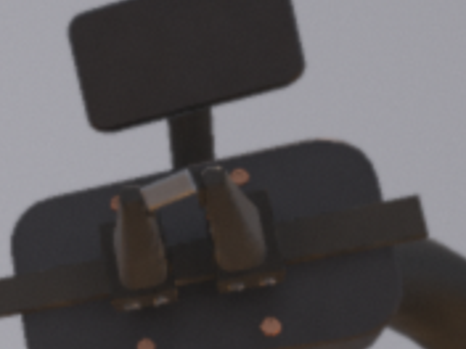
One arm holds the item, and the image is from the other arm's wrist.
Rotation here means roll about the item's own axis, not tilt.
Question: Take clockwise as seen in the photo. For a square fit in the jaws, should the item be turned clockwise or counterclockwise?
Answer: clockwise
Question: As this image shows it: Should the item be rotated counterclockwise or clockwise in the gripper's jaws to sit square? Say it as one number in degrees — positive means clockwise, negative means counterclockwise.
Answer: +11
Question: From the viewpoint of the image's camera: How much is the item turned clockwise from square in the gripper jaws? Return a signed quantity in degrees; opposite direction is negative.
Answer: -11
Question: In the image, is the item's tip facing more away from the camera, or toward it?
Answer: toward
